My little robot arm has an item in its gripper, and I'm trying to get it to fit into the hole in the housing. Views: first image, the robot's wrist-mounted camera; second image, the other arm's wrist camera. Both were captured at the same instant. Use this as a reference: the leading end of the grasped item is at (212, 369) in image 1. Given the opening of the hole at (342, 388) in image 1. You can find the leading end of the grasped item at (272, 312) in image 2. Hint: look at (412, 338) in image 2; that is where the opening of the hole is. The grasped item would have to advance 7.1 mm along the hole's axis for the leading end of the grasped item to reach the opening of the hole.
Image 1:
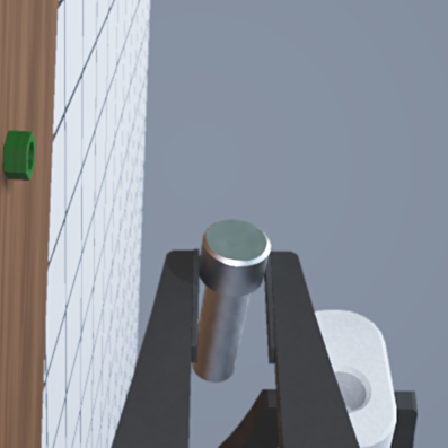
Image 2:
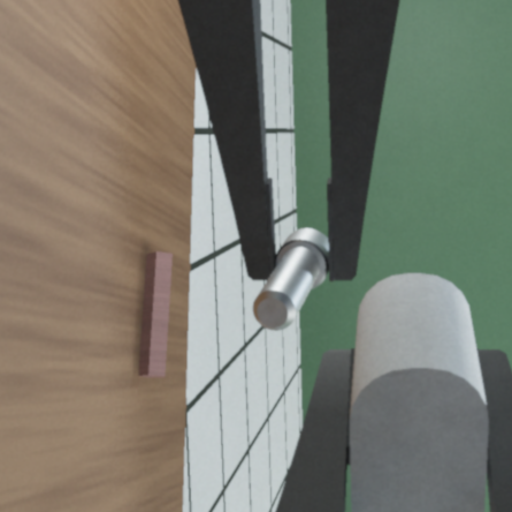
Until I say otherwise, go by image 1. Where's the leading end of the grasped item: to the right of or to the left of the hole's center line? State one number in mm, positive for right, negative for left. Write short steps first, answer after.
Tip at (212, 369), hole at (342, 388)
Gap along the axis ≈ 7.1 mm
Pushed straight in, it lands at (212, 392)
Its miss has a component of 129.0 px left
Scale that way ≈ 5.33 px/mm
Offset = 129.0 / 5.33 = 24.2 mm
Answer: -24.2

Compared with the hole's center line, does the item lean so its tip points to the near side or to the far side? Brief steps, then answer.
Tip at (212, 369)
30 mm back along its center line: (235, 249)
If it were straight, that would be at (214, 254)
The difference has a component of 8.3 px to the far side
At about 4.42 px/mm, that's 8.3 / 4.42 = 1.9 mm
Its back end leans asin(1.9 / 30) = 4° that way, so its tip points to the near side
Answer: near side

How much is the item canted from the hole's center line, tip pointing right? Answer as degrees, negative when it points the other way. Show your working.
Tip at (212, 369)
30 mm back along its center line: (235, 249)
If it were straight, that would be at (214, 254)
The difference has a component of 19.7 px right
At about 6.13 px/mm, that's 19.7 / 6.13 = 3.2 mm
Its back end leans asin(3.2 / 30) = 6° that way, so its tip points left
Answer: -6

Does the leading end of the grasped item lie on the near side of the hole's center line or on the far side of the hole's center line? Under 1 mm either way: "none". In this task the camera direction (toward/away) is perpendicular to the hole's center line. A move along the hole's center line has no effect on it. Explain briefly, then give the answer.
Image 1: tip at (212, 369), hole at (342, 388)
Image 2: tip at (272, 312), hole at (412, 338)
Let g be the gap along the axis, d the offset away from image 1's camera, and s the offset to the right in image 1
s ≈ -24.2 mm
In image 1 it looks -1.4 mm out along the axis: 0.6 g + 0.79 d + 0.09 s = -1.4
In image 2 it looks 5.5 mm out along the axis: 0.46 g - 0.88 d + 0.07 s = 5.5
Solving: g = 7.1 mm, d = -4.4 mm
Answer: near side

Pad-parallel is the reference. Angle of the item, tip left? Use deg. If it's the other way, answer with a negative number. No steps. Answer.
7
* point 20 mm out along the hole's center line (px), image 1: (353, 318)
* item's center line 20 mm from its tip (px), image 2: (296, 273)
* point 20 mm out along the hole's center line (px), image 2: (410, 289)
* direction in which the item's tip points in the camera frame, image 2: [-0.11, 0.33, -0.94]
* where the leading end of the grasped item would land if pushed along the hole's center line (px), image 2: (267, 331)

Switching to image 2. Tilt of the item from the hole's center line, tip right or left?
left
